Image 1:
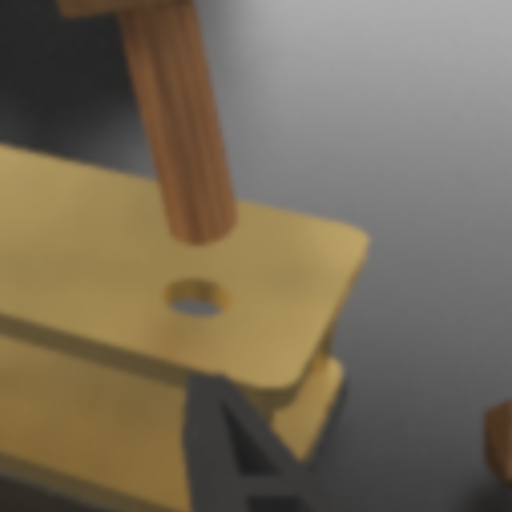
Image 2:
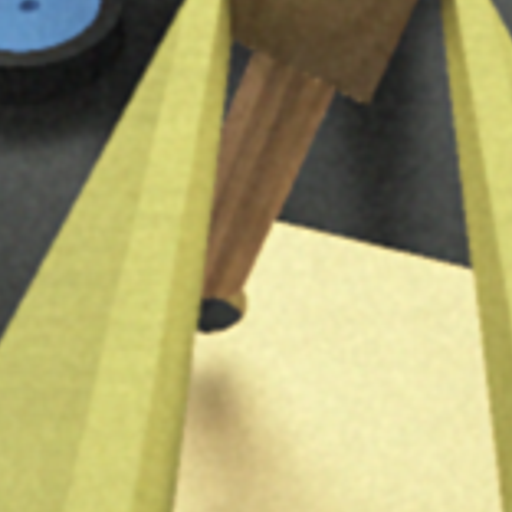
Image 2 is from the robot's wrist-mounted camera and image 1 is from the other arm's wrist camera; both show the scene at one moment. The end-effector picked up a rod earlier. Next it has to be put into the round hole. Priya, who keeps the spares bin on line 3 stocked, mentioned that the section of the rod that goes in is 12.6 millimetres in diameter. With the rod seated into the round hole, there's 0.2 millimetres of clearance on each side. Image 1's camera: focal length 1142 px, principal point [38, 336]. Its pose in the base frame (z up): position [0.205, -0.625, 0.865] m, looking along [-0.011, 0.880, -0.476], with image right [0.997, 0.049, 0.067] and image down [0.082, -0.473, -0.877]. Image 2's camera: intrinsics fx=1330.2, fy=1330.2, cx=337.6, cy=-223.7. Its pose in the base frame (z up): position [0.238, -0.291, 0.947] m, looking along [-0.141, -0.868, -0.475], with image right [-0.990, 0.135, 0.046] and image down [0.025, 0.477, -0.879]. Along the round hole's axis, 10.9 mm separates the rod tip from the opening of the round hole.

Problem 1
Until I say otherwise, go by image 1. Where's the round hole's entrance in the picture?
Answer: [197, 296]
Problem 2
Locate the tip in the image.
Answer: [205, 231]
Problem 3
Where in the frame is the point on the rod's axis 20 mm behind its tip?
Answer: [183, 130]
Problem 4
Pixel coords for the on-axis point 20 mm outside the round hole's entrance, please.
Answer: [208, 199]
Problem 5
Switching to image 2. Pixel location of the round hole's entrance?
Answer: [207, 302]
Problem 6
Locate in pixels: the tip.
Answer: [206, 270]
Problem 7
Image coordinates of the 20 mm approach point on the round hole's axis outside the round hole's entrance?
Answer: [212, 200]
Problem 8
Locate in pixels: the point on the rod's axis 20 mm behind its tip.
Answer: [251, 169]
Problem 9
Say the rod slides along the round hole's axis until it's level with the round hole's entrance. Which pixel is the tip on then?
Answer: [204, 326]
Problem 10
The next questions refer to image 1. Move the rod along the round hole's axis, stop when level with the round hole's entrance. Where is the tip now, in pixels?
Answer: [199, 283]
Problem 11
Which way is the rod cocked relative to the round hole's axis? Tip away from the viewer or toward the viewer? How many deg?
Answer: 1 deg toward
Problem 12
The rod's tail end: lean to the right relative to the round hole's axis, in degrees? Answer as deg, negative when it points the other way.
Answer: -17
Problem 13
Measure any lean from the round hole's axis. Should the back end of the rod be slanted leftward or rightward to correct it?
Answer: It should be slanted rightward.
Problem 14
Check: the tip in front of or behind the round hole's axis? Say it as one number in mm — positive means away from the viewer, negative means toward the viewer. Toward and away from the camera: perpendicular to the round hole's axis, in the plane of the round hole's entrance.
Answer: 5
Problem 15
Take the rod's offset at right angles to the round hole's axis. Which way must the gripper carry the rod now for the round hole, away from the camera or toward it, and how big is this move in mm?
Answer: Toward the camera, 5 mm.
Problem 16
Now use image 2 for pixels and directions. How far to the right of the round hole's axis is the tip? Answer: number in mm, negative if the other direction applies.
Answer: 0
